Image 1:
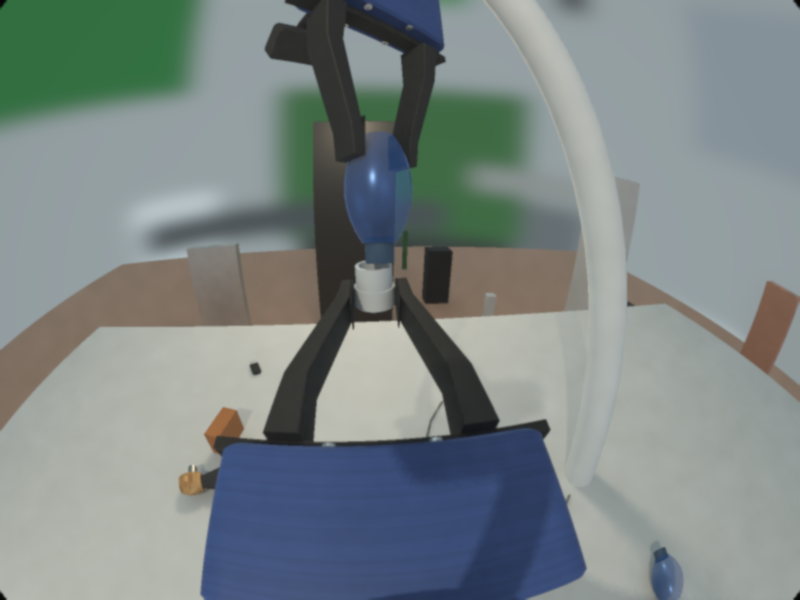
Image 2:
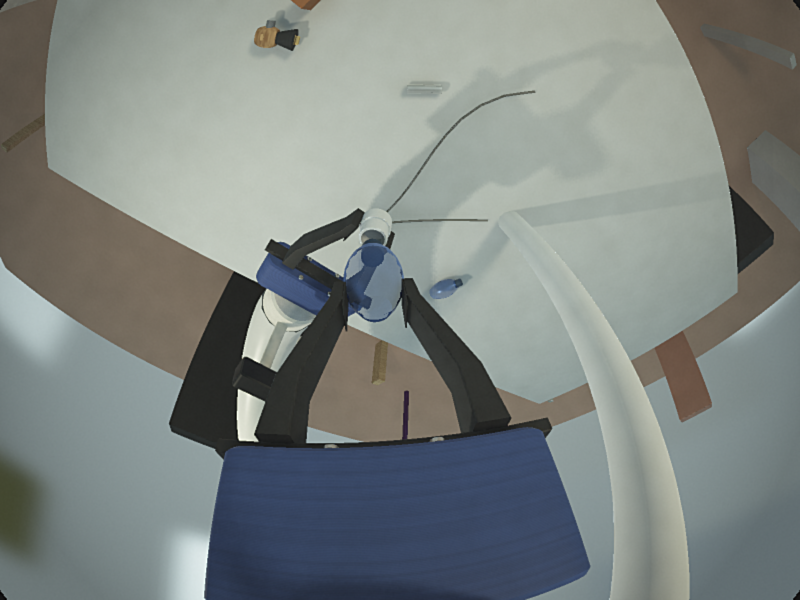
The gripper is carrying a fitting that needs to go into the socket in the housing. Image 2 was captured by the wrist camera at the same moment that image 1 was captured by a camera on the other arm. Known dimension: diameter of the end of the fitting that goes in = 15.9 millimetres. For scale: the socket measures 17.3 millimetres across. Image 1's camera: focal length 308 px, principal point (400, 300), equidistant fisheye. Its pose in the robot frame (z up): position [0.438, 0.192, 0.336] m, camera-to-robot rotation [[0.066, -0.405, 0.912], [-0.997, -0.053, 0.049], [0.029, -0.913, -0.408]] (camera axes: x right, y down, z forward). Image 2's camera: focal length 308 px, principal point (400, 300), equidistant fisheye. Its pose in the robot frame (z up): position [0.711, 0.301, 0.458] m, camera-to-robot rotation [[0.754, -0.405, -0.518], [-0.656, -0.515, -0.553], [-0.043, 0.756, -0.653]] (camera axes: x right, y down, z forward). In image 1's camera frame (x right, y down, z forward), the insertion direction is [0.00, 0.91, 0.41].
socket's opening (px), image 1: (373, 264)
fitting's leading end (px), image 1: (380, 263)
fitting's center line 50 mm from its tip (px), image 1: (378, 173)
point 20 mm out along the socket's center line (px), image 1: (372, 229)
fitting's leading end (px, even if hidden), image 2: (372, 248)
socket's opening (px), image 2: (372, 239)
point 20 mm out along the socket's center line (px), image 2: (368, 257)
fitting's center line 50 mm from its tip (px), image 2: (374, 286)
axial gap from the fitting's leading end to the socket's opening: 2.3 mm
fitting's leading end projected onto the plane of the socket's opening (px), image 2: (372, 246)
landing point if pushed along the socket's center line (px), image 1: (380, 267)
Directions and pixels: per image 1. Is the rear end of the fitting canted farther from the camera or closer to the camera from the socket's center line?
farther
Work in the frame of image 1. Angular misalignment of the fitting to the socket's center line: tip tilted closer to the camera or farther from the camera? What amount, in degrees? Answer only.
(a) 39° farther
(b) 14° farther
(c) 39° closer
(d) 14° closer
d
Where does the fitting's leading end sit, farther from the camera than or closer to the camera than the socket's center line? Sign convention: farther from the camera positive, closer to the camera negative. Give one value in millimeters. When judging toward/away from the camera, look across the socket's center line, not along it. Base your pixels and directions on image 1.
-5.0
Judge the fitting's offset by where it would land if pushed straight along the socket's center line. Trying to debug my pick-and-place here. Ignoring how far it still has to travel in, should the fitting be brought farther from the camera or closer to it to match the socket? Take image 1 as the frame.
Farther
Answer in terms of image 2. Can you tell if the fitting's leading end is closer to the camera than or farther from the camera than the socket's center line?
farther
